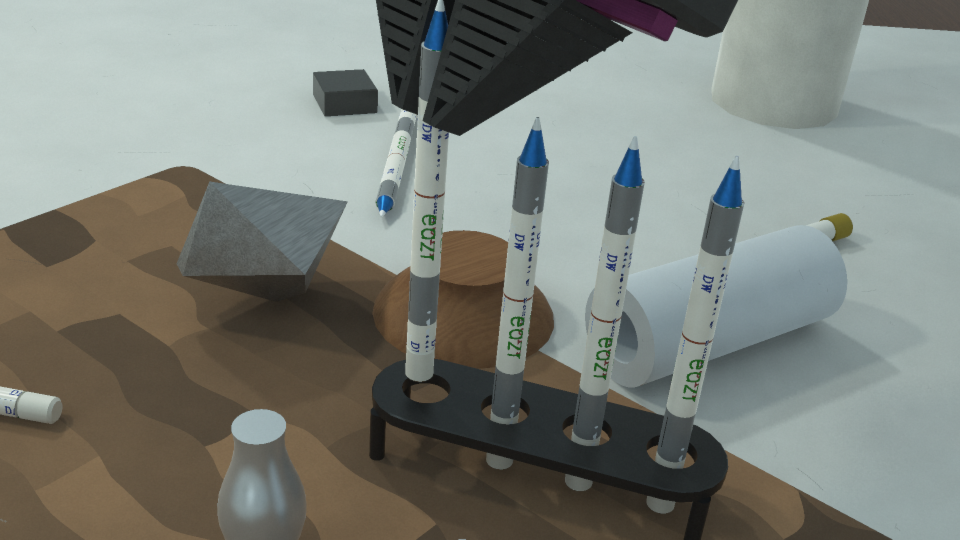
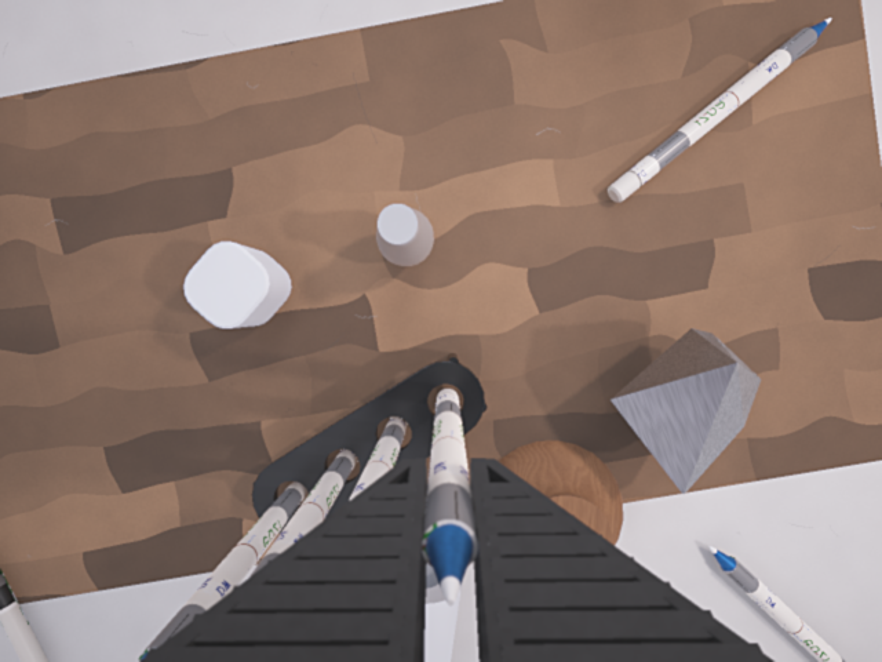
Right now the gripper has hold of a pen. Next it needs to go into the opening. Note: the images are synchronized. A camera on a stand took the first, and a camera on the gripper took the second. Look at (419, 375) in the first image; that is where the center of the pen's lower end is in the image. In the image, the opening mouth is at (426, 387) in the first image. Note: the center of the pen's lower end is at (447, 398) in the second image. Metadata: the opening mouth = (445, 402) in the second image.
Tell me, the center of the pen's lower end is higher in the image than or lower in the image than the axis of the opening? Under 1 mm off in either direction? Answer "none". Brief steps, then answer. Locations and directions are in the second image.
Leading end at (447, 398), opening at (445, 402)
Gap along the axis ≈ 5.7 mm
Pushed straight in, it lands at (447, 396)
Its miss has a component of 6.0 px up in the image
Scale that way ≈ 2.33 px/mm
Offset = 6.0 / 2.33 = 2.6 mm
Answer: Higher

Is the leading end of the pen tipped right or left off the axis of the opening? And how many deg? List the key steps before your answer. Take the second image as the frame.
Leading end at (447, 398)
50 mm back along its center line: (448, 435)
If it were straight, that would be at (448, 435)
The difference has a component of 0.1 px left
At about 3.4 px/mm, that's 0.1 / 3.4 = 0.0 mm
Its tail end leans asin(0.0 / 50) = 0° that way
Answer: 0°

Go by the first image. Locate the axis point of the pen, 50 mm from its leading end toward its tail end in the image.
(427, 237)

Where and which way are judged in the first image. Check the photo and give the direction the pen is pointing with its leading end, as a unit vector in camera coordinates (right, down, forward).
[-0.08, 0.85, 0.52]

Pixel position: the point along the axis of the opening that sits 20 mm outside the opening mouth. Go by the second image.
(445, 413)

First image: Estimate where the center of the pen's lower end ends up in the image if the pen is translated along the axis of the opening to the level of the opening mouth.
(418, 389)
